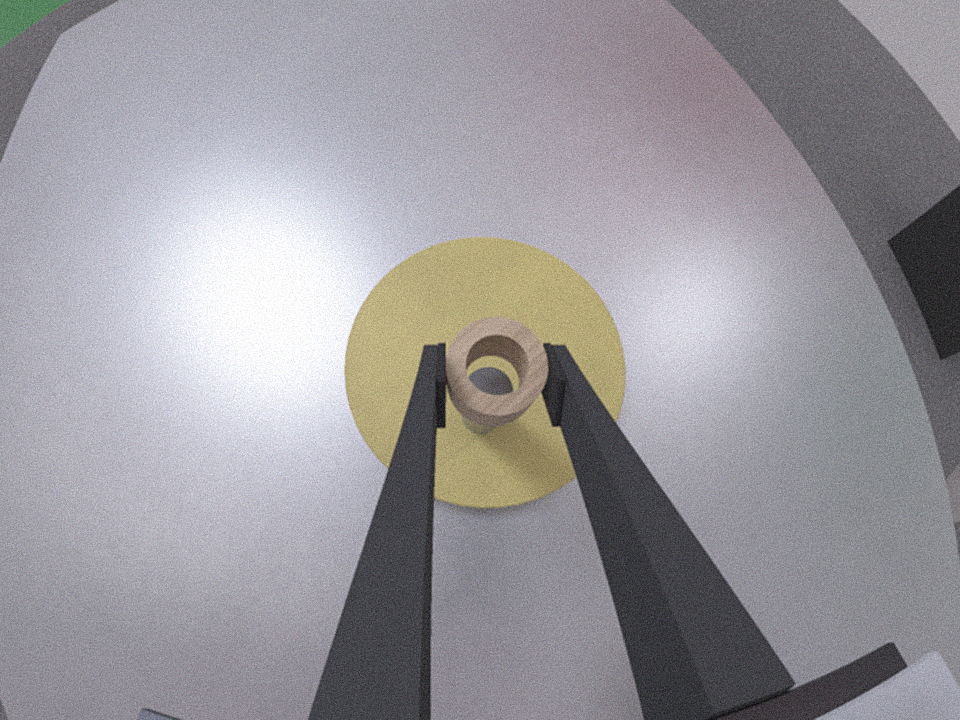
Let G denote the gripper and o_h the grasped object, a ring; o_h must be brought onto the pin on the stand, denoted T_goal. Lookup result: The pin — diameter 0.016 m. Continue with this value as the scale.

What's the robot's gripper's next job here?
It's lined up and straight, so slide it straight on.
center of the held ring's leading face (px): (491, 382)
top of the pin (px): (488, 390)
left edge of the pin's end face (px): (464, 390)
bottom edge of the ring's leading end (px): (491, 426)
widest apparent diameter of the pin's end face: 49 px
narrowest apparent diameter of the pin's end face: 48 px
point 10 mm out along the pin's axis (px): (491, 382)
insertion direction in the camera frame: [-0.06, 0.30, 0.95]
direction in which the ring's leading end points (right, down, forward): [-0.06, 0.29, 0.95]

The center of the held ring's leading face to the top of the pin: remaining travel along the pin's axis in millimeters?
Hard to tell when looking along the axis: about 7 to 23 mm. A look from the side would help.
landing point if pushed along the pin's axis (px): (488, 390)
